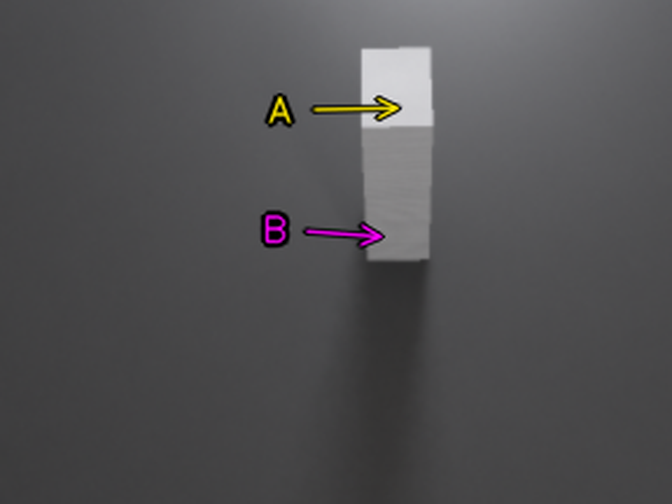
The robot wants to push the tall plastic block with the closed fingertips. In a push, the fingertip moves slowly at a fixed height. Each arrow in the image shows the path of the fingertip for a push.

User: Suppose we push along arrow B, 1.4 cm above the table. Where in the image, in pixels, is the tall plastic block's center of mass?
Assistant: (396, 160)

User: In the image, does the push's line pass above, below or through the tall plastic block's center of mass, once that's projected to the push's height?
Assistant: Below it

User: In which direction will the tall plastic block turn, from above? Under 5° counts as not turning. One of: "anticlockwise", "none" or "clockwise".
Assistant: anticlockwise
